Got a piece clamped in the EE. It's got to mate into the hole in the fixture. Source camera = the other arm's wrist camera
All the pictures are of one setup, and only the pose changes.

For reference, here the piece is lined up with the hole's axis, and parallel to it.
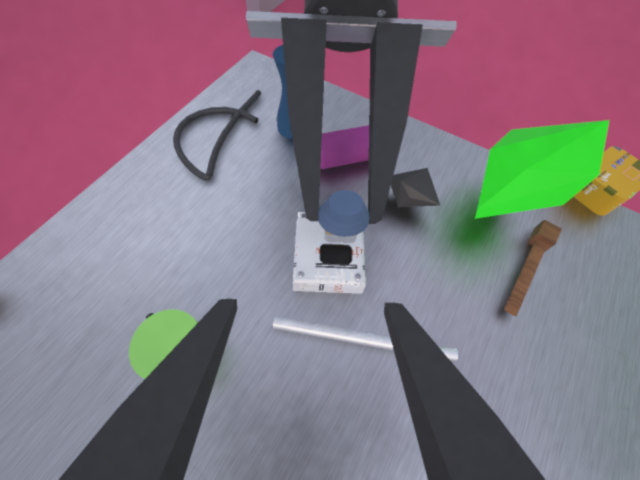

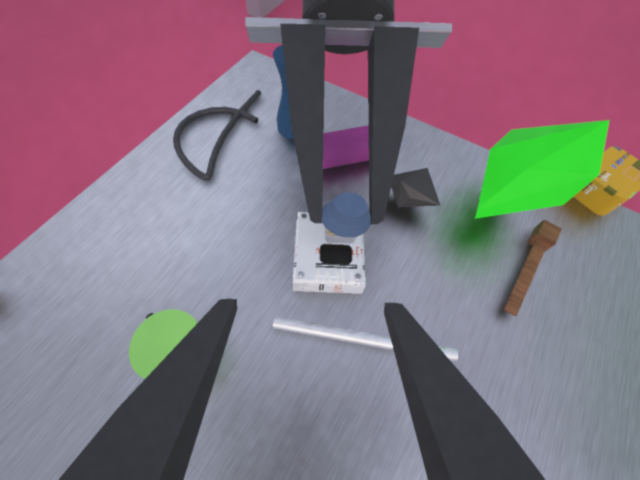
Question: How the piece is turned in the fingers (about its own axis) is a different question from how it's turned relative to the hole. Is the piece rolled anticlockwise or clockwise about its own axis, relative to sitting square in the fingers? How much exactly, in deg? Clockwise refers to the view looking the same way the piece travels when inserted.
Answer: 0 degrees

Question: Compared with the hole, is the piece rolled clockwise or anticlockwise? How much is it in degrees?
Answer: 2 degrees anticlockwise
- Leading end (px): (339, 235)
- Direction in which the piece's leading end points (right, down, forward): [-0.12, 0.49, 0.87]
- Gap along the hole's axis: 23 mm

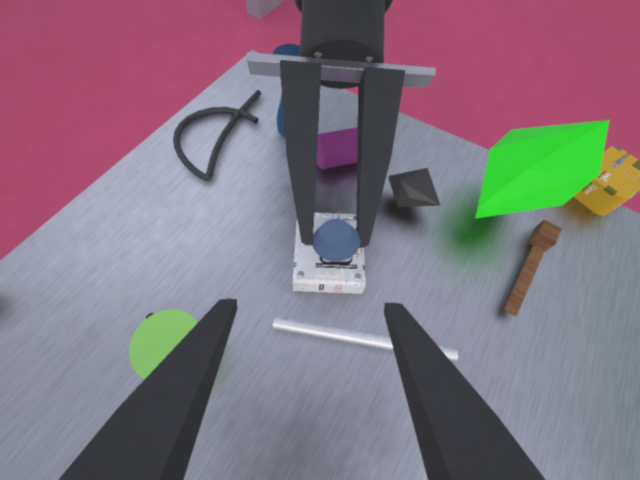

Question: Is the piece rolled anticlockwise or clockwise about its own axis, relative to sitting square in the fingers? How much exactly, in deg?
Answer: 1 degree anticlockwise

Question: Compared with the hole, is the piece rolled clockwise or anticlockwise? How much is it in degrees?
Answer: 1 degree anticlockwise
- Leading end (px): (336, 253)
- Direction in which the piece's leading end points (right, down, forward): [0.08, 0.43, 0.90]
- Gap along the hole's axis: 6 mm

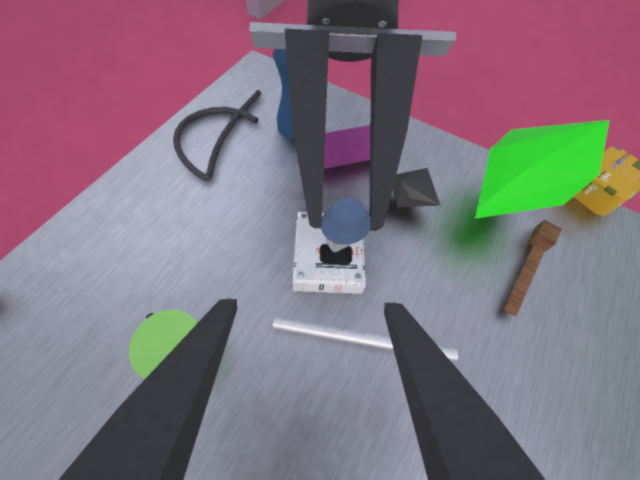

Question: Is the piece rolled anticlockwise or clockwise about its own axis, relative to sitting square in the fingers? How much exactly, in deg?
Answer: 31 degrees anticlockwise

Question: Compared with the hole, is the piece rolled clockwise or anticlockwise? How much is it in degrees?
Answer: 31 degrees anticlockwise
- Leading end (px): (341, 239)
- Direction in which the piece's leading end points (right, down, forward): [-0.03, 0.45, 0.89]
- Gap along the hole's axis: 26 mm

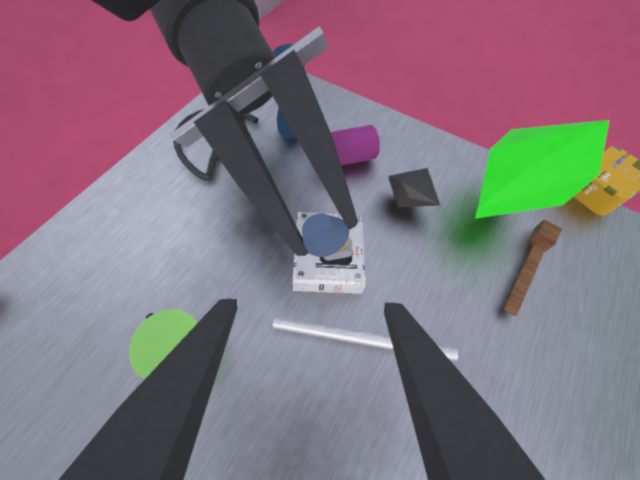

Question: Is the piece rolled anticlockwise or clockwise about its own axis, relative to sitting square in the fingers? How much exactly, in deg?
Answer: 21 degrees clockwise

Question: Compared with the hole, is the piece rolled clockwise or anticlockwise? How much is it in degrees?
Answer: 1 degree anticlockwise
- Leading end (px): (339, 250)
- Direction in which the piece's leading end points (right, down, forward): [0.43, 0.44, 0.79]
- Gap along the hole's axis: 14 mm

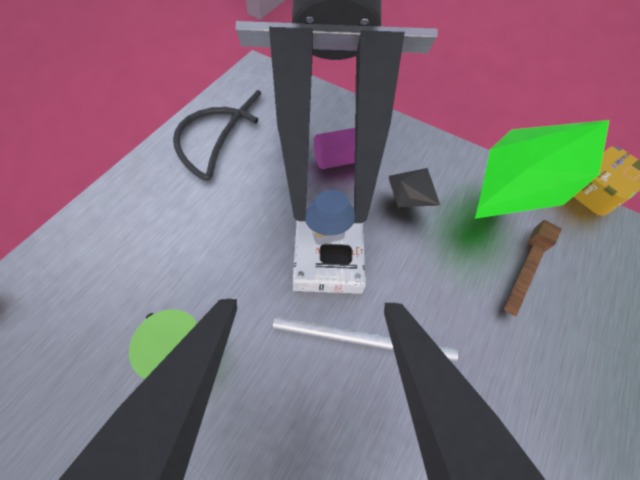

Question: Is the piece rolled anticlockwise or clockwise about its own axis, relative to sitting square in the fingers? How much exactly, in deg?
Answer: 17 degrees anticlockwise

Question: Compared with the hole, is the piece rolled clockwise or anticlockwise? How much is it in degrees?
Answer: 17 degrees anticlockwise
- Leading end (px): (328, 234)
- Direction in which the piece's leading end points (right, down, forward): [-0.02, 0.52, 0.85]
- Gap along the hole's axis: 25 mm

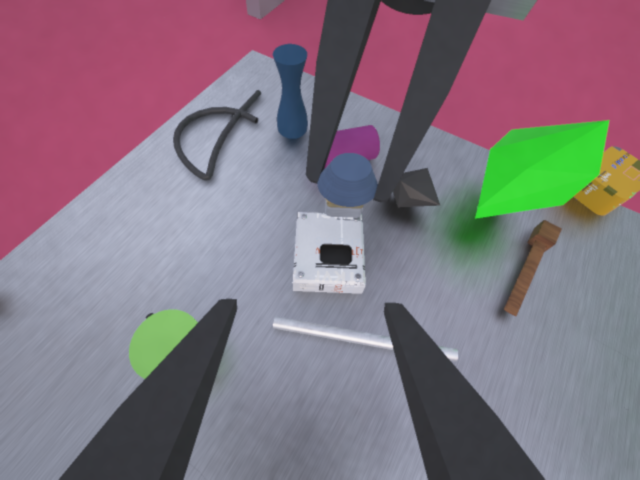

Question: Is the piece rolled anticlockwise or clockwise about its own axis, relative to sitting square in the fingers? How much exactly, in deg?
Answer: 17 degrees anticlockwise

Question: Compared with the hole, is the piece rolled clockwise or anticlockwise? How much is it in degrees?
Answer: 0 degrees
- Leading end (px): (343, 208)
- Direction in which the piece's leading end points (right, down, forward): [-0.03, 0.49, 0.87]
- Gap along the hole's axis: 59 mm

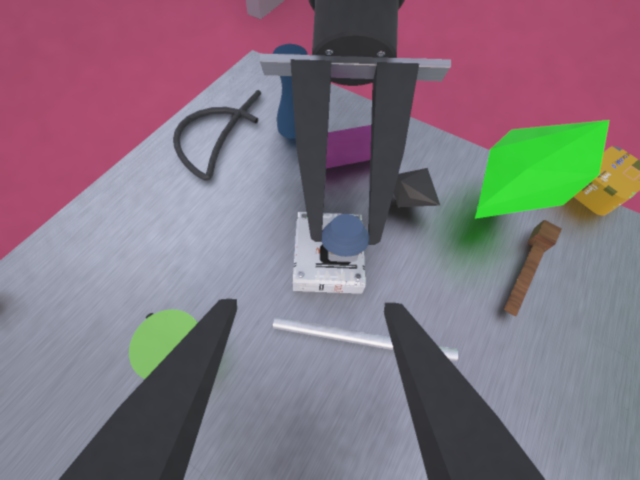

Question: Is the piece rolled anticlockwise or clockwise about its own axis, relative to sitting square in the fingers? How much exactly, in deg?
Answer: 1 degree anticlockwise

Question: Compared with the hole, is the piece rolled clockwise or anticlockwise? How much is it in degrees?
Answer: 1 degree clockwise
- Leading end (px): (342, 253)
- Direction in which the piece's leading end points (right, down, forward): [0.01, 0.52, 0.85]
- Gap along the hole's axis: 8 mm
